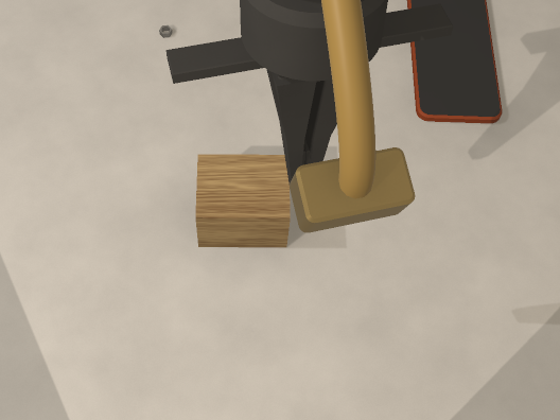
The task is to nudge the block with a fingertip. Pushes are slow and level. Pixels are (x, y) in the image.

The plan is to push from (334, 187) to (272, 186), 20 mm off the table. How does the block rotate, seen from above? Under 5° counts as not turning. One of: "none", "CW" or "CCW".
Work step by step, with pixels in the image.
In the image, it goes mostly left.
The center of mass is at (242, 201).
The push's line passes above the center of mass.
Pushing left, above the center of mass, turns it counterclockwise.
Answer: CCW
